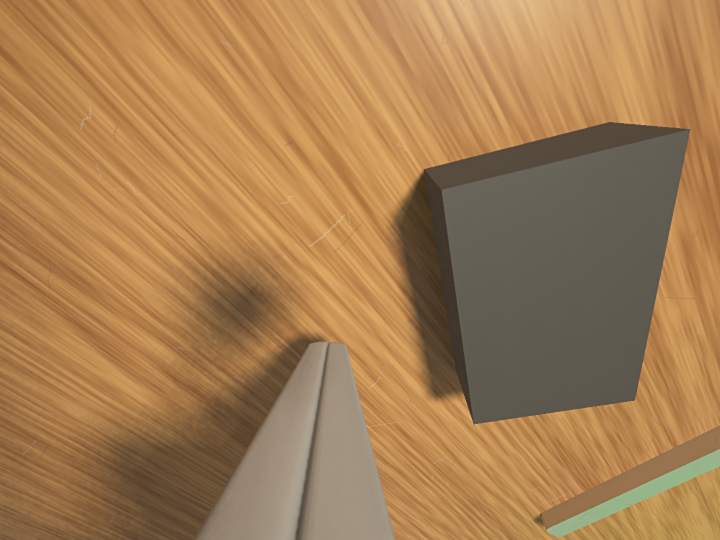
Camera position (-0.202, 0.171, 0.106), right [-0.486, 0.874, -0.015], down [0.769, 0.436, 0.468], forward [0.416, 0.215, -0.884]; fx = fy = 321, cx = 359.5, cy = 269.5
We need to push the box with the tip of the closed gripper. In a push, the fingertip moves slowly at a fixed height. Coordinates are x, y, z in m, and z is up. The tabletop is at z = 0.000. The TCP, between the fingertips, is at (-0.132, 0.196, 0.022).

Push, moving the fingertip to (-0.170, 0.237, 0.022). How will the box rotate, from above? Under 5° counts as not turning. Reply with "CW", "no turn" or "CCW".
no turn
